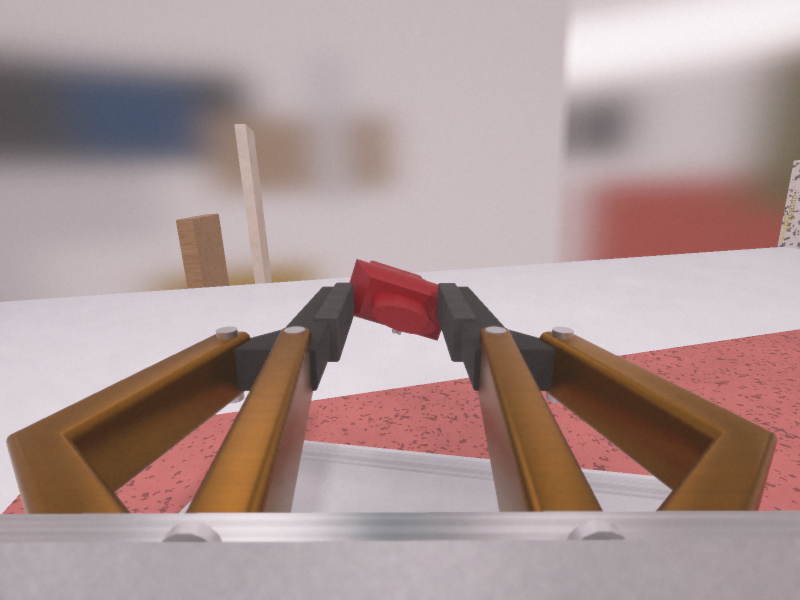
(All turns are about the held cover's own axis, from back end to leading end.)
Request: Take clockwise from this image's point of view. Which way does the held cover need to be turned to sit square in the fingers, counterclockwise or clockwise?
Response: Counterclockwise
